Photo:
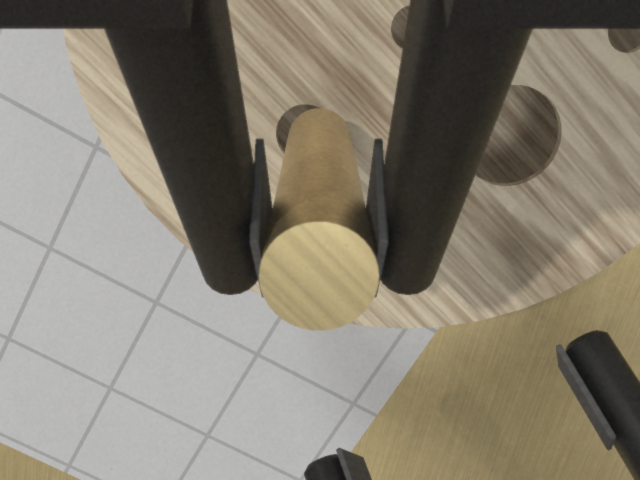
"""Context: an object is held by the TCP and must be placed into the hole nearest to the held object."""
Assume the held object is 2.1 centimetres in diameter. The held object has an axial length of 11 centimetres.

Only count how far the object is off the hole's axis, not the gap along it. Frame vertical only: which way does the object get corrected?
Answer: Toward the bottom
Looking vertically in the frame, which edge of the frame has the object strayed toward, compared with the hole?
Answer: The top edge
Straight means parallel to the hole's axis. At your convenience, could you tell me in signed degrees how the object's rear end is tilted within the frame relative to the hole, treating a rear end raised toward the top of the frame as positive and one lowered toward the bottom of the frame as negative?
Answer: -2°
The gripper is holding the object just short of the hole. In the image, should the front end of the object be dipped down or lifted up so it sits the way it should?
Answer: down
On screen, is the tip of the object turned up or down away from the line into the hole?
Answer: up
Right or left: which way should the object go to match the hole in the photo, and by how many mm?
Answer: Left, 5 mm
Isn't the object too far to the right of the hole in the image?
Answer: Yes
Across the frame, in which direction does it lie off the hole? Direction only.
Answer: right
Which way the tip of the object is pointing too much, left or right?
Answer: It points too much to the left.
